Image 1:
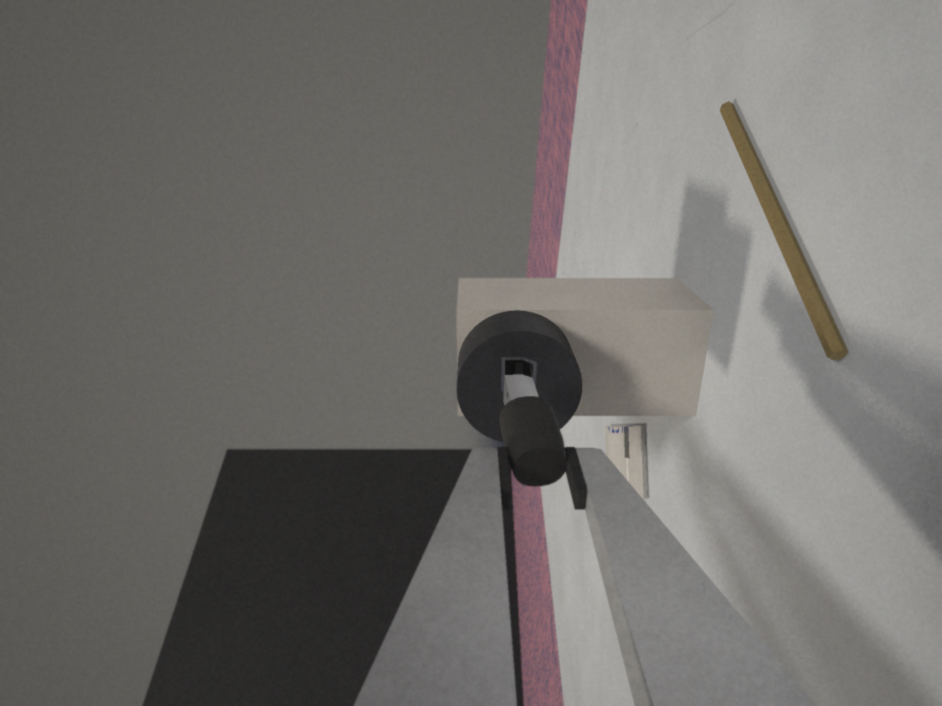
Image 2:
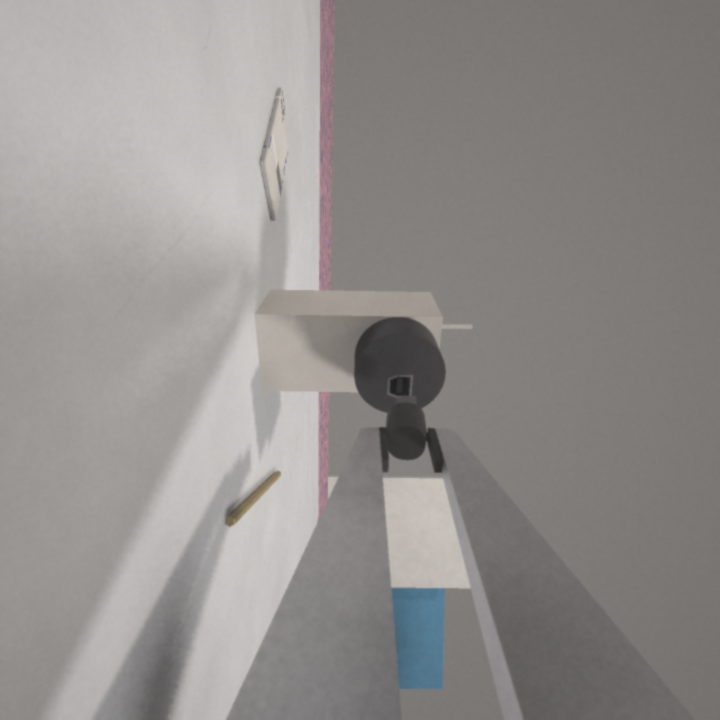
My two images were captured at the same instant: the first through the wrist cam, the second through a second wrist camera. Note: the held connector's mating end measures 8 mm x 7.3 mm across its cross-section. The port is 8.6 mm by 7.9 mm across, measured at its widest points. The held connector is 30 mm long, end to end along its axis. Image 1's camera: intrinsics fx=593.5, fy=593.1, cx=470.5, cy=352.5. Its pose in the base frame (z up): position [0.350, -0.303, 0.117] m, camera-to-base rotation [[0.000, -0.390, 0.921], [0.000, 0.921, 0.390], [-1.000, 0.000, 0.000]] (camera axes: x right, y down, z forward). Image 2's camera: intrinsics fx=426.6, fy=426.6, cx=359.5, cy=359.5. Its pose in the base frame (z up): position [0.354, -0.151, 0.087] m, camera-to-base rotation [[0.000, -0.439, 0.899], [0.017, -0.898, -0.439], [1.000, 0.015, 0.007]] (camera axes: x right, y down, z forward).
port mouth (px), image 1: (519, 374)
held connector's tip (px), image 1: (517, 386)
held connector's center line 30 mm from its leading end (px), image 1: (540, 467)
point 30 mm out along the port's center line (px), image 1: (528, 429)
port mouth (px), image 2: (399, 386)
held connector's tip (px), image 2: (405, 405)
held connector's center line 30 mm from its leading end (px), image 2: (406, 443)
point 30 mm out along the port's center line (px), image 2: (407, 431)
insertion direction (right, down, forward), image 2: [0.00, -0.44, 0.90]
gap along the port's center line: 11.2 mm
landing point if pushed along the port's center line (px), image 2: (402, 390)
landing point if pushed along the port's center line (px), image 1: (514, 368)
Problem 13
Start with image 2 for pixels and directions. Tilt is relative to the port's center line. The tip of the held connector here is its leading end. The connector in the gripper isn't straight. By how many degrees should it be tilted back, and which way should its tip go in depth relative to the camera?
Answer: 11°, tip toward the camera
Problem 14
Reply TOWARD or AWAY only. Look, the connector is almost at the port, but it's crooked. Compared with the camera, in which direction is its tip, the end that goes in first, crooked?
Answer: AWAY
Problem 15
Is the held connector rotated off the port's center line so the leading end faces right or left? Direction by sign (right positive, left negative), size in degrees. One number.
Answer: 3
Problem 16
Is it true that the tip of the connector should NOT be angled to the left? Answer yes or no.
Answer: no
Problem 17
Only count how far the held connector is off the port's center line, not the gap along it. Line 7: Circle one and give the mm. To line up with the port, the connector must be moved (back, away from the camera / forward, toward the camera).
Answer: Forward, toward the camera, 1.9 mm
